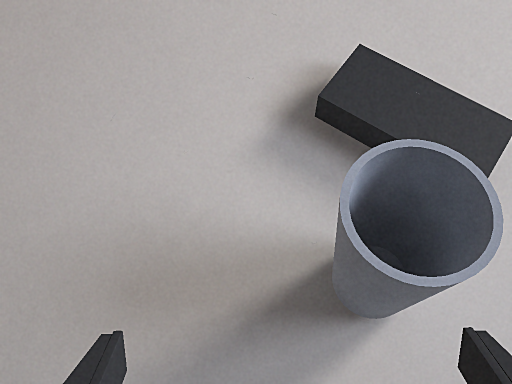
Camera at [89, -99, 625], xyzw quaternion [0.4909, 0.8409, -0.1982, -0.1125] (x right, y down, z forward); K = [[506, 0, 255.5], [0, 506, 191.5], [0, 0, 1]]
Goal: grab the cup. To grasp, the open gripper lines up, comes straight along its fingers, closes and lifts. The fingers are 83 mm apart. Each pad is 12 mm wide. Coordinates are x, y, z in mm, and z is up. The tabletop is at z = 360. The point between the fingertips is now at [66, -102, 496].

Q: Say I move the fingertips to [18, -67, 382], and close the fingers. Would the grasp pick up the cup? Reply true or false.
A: false

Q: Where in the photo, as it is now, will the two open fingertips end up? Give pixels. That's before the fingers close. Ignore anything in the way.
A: [304, 336] and [480, 334]
